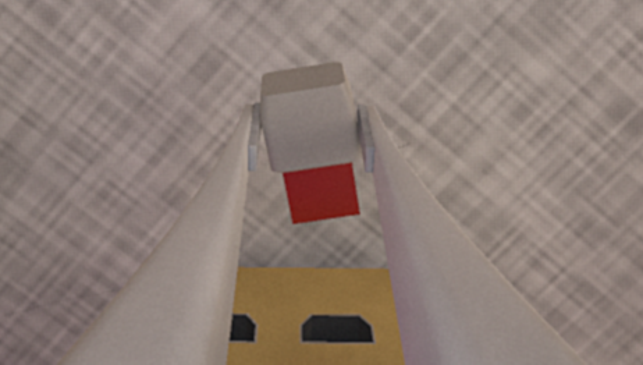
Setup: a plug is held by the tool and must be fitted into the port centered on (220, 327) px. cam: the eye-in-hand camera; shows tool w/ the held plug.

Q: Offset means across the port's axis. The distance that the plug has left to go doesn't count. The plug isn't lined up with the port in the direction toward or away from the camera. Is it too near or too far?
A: Too far

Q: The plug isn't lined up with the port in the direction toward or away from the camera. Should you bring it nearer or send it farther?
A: Nearer

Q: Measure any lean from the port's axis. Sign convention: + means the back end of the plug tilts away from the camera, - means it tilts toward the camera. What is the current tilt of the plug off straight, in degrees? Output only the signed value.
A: -7

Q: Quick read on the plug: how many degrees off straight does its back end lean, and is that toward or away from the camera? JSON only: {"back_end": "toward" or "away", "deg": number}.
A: {"back_end": "toward", "deg": 7}

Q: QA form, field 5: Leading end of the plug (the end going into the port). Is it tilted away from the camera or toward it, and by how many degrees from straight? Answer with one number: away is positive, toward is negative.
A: 7°

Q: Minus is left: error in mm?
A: 27.5 mm

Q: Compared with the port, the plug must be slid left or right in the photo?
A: Left

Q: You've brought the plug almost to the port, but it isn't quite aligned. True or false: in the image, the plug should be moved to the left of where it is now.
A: True

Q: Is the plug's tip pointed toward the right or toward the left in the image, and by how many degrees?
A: Toward the right, 10°

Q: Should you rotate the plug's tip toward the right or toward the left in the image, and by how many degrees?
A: Toward the left, 10°

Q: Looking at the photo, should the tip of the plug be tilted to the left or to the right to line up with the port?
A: To the left.
